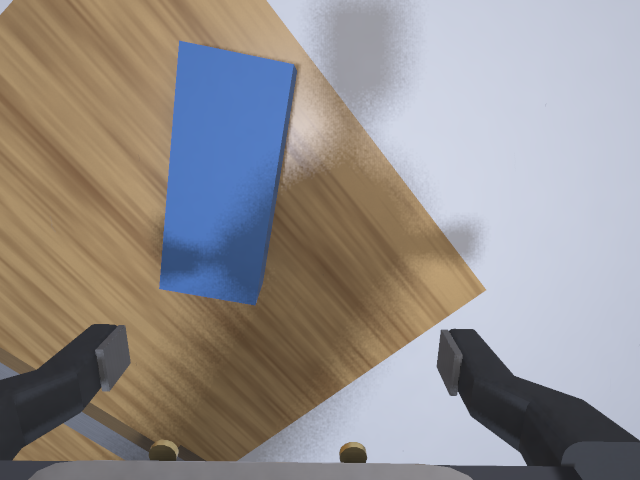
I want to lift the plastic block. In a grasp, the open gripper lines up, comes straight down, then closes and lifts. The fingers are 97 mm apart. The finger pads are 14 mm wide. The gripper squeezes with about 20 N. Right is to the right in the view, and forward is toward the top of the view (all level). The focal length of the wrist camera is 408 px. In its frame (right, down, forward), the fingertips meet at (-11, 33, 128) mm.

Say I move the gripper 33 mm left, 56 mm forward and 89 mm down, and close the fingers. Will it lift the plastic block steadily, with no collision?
Yes

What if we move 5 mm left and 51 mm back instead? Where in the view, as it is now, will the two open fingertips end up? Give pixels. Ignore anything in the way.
(133, 472) and (410, 475)

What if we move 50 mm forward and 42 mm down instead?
(160, 167) and (418, 171)

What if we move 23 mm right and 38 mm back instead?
(211, 441) and (495, 445)

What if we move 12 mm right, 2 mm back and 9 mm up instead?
(157, 364) and (485, 368)

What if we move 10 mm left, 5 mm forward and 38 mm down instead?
(143, 280) and (386, 283)

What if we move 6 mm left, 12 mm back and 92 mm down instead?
(197, 271) and (377, 273)

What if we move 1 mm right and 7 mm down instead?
(141, 332) and (434, 336)
